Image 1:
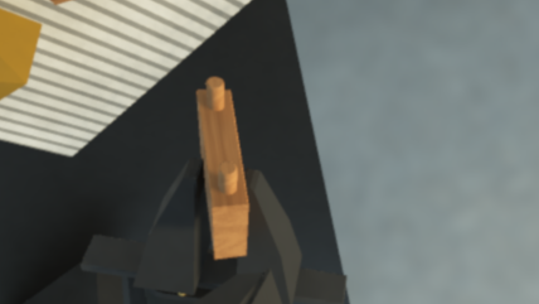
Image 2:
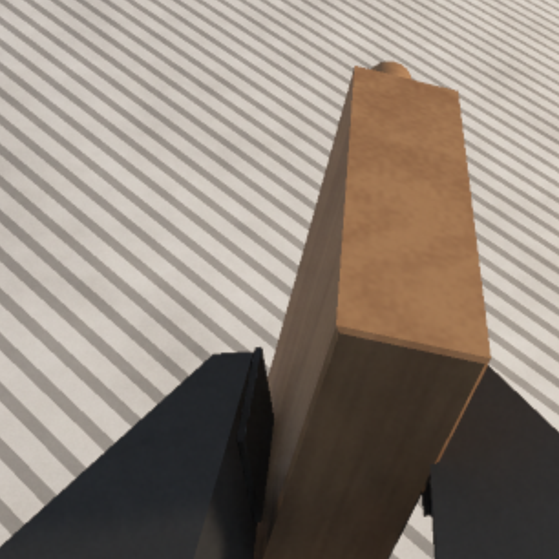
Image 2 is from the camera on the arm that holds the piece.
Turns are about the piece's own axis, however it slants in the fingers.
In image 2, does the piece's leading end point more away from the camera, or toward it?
Away

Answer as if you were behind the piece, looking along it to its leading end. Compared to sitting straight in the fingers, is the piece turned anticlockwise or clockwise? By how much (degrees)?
Clockwise, 20°
